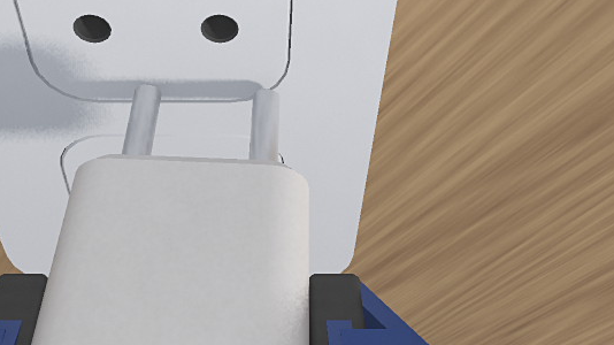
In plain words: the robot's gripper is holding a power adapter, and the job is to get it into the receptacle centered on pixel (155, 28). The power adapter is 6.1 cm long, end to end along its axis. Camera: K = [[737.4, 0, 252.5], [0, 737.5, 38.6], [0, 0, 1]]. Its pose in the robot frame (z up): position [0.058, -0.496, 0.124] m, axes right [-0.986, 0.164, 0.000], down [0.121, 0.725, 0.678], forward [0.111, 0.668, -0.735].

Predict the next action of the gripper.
Tilt the power adapter's tail end 2° to the right and 4° toward the viewer, pivoting on its tip. Move the power adapter 0.89 cm to the left and 1.21 cm toward the viewer. Then slide it straight in.
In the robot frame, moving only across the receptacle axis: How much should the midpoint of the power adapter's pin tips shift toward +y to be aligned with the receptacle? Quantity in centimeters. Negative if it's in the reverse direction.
-1.41
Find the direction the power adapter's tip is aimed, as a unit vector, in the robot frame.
[-0.06, -0.05, -1.00]
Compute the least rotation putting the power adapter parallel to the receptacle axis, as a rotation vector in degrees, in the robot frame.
[3, -3, 0]
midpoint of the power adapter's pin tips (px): [207, 93]
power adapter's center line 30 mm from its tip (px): [186, 267]
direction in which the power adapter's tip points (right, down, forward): [0.05, -0.72, 0.69]
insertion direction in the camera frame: [0.00, -0.68, 0.74]
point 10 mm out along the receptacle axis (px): [149, 76]
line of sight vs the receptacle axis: 42°
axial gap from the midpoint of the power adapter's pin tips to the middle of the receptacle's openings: 0.08 cm
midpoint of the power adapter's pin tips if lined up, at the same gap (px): [155, 32]
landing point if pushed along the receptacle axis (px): [207, 89]
